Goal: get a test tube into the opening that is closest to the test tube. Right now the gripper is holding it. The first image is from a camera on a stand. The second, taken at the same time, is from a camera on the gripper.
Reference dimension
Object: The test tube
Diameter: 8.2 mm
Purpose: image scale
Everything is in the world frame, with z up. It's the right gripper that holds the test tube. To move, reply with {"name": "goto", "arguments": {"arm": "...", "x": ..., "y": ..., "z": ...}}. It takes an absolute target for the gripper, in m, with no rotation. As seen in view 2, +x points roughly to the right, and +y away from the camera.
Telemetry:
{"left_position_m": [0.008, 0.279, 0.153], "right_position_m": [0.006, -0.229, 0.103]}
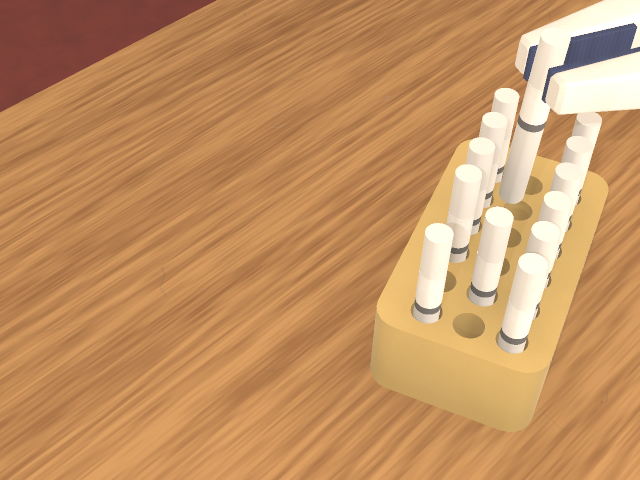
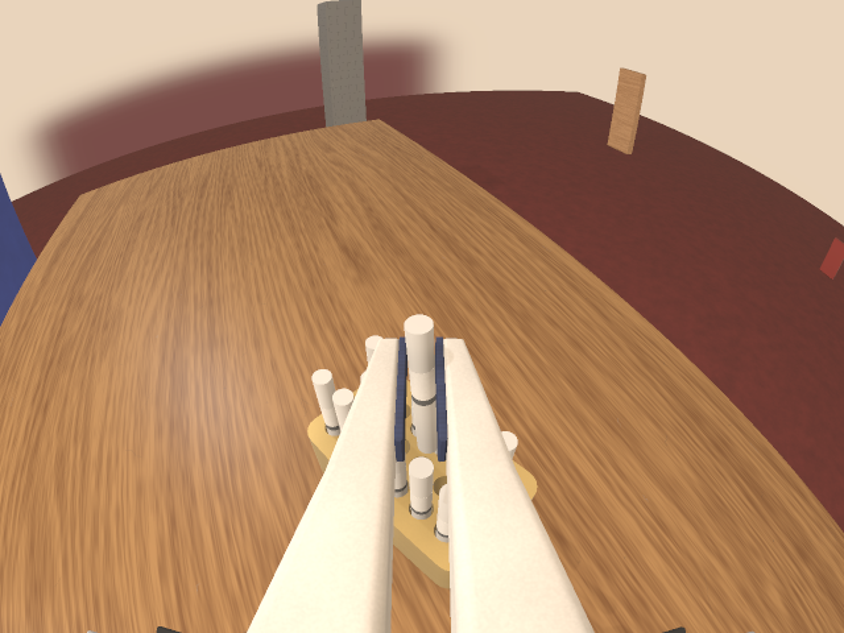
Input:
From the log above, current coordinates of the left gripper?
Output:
[0.008, 0.279, 0.153]
